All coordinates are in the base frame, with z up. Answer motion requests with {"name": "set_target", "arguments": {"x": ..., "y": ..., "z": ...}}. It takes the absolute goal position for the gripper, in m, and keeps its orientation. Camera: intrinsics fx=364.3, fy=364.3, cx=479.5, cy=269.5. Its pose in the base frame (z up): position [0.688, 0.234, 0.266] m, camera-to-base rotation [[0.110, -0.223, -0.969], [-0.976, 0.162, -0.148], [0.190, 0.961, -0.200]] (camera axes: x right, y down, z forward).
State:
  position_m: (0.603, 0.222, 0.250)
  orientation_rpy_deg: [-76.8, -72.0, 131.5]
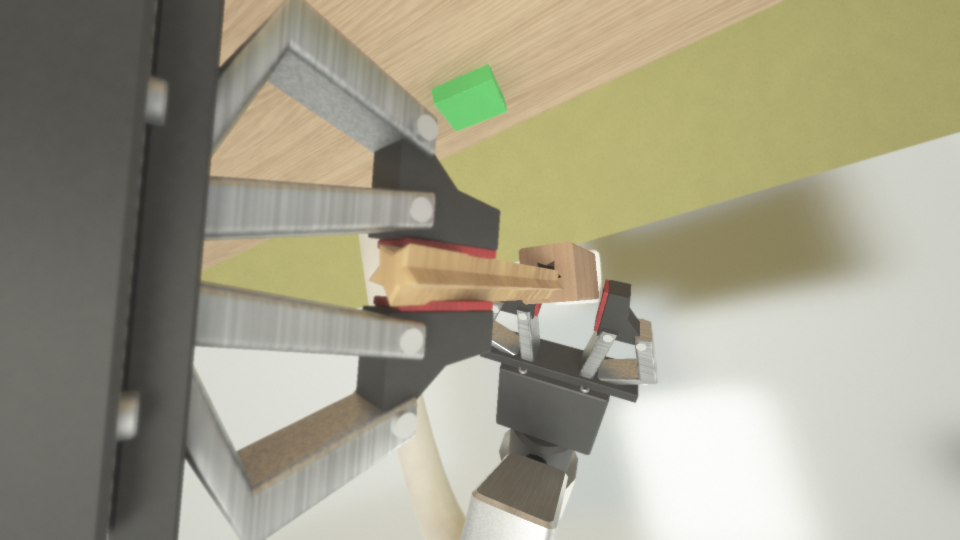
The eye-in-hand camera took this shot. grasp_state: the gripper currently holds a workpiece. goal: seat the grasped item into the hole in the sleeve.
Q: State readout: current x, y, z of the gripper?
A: (0.603, 0.222, 0.250)
